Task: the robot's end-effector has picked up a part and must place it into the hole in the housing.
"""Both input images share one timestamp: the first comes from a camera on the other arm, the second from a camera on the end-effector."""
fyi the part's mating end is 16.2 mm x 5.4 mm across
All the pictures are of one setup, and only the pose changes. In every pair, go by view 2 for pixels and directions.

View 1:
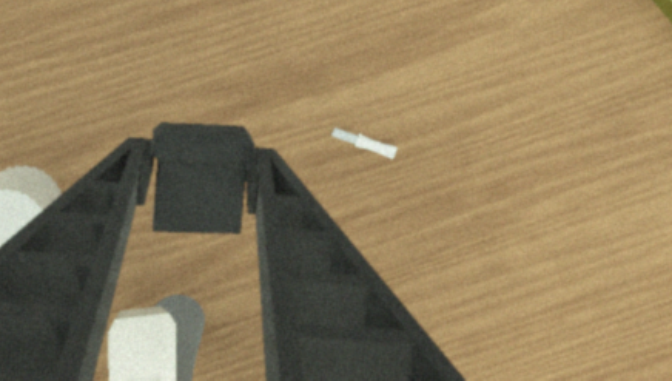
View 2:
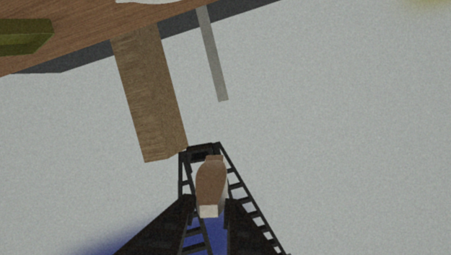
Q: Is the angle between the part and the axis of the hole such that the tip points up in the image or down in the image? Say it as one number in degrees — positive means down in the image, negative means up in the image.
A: -6
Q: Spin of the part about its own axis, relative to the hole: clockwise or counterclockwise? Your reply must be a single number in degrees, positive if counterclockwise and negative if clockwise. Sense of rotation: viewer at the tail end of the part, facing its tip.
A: -7
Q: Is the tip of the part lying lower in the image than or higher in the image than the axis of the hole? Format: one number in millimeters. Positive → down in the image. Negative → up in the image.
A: -3
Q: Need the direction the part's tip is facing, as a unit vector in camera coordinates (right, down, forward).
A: [-0.01, -0.23, 0.97]
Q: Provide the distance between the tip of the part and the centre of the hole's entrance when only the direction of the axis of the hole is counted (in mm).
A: 24 mm

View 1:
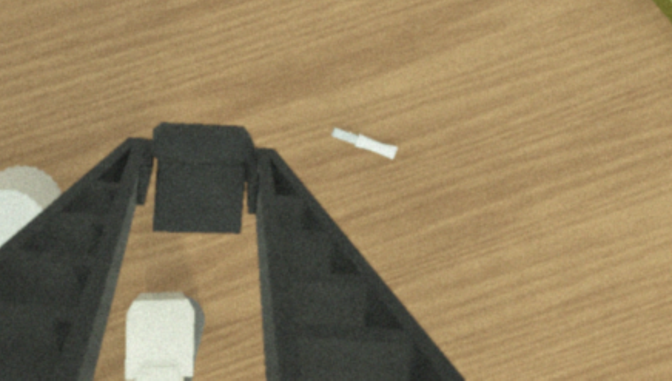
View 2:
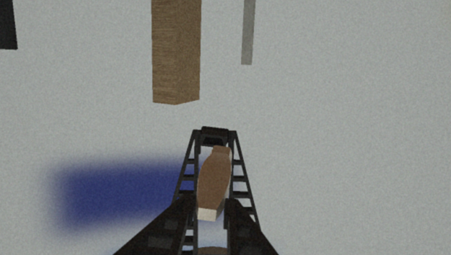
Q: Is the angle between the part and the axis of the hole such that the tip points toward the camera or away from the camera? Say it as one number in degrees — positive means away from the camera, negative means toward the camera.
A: -5
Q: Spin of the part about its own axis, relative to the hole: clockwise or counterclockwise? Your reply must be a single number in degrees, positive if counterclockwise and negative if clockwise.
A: 0
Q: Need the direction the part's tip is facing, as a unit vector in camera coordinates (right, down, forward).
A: [0.06, -0.32, 0.94]
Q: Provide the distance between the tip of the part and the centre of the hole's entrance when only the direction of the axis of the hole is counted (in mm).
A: 19 mm
